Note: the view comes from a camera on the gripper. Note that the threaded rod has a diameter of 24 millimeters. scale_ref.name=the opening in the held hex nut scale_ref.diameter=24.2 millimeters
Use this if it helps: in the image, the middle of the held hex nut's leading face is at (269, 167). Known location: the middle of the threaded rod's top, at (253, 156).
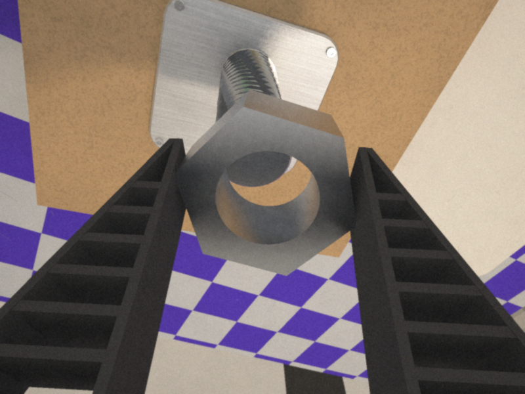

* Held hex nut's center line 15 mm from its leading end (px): (267, 190)
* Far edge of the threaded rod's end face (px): (256, 186)
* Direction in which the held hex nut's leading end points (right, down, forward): [0.03, -0.44, 0.90]
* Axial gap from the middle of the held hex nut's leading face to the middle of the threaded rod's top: 5.1 mm
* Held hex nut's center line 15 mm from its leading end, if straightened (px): (273, 201)
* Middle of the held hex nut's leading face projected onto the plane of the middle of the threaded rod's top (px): (267, 158)
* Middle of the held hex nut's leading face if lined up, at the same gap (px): (253, 166)
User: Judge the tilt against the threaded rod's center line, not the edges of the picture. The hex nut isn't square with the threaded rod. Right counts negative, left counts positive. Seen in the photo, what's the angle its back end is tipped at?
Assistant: 4°
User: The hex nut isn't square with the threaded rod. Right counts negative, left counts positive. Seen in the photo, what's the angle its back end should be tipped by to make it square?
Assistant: -4°
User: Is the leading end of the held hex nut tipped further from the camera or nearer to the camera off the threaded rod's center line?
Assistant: Further
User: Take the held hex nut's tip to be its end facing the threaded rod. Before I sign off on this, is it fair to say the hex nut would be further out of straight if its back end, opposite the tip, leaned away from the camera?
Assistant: No
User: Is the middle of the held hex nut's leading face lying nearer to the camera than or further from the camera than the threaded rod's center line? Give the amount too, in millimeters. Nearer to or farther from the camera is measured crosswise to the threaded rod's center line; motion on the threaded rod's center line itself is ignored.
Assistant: Further, 1.0 mm
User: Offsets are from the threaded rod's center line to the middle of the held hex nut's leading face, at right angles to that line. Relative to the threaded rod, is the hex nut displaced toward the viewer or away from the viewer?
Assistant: Away from the viewer
